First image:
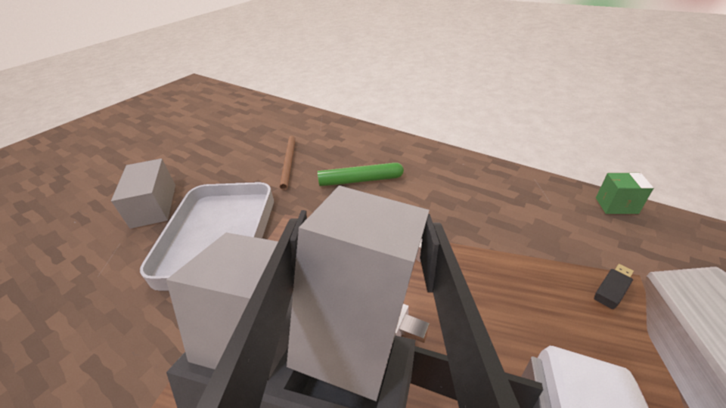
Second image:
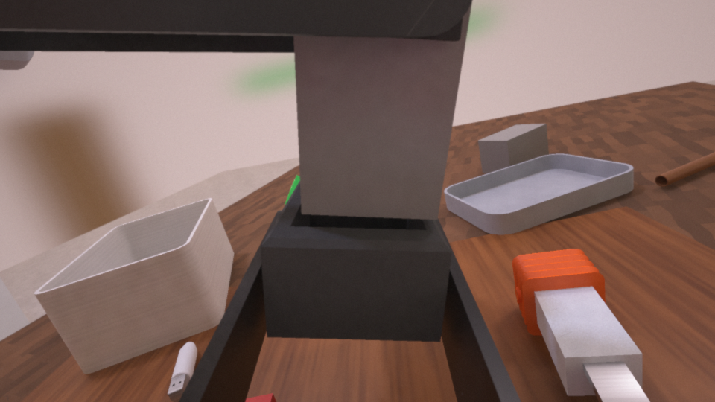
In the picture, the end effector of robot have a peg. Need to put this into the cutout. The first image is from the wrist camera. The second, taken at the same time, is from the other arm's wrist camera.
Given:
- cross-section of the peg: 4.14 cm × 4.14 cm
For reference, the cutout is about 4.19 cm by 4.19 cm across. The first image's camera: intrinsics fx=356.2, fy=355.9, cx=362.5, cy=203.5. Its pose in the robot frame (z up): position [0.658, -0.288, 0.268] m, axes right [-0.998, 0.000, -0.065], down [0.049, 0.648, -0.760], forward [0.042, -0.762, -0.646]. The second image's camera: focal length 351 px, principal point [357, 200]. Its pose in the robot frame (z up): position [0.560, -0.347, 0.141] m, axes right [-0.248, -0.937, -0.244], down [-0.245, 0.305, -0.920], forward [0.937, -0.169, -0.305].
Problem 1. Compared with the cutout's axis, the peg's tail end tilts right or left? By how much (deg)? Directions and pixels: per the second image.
1° right
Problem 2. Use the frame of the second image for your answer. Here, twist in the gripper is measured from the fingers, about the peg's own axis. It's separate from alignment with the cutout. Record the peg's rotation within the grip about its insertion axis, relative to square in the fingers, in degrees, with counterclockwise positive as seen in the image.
-15°
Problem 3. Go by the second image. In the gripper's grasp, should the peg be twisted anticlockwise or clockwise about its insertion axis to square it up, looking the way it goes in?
Anticlockwise
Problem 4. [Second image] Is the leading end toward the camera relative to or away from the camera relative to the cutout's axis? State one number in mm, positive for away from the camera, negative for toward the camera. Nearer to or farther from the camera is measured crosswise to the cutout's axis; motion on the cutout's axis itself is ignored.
0
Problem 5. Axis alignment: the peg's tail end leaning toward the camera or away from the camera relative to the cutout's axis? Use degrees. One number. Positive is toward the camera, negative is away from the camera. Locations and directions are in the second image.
8
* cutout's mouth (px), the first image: [343, 362]
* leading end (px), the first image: [345, 347]
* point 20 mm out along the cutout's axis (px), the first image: [343, 331]
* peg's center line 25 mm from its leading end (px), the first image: [353, 308]
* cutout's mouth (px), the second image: [358, 204]
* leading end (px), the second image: [369, 188]
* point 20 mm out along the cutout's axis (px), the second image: [360, 150]
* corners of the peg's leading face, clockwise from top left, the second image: [318, 164], [419, 168], [437, 219], [301, 214]
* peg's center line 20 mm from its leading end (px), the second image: [371, 133]
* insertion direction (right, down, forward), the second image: [-0.03, 0.94, 0.33]
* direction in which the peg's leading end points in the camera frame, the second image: [-0.03, 0.89, 0.46]
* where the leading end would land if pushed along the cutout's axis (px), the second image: [368, 205]
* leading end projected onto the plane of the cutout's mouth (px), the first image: [345, 357]
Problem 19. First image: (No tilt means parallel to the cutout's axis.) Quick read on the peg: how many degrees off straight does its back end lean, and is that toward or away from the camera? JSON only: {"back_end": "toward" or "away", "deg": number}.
{"back_end": "toward", "deg": 2}
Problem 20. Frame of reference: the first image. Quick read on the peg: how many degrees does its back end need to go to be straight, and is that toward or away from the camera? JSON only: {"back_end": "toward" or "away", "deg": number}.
{"back_end": "away", "deg": 2}
